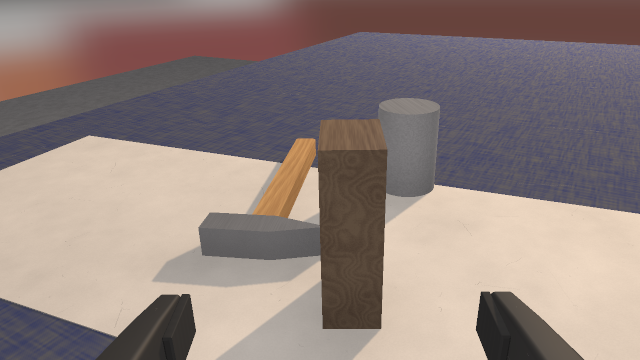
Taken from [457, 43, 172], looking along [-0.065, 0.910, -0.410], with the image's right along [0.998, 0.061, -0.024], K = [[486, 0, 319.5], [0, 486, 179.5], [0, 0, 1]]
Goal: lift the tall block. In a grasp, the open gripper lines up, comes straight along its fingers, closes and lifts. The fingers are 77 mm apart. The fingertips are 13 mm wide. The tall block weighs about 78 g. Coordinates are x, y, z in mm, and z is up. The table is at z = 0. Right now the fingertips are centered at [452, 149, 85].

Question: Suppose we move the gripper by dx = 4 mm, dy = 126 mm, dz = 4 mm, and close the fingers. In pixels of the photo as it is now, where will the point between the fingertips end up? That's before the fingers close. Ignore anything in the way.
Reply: [350, 140]

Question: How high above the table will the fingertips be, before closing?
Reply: 89 mm

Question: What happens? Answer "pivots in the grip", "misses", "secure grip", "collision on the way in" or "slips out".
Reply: secure grip
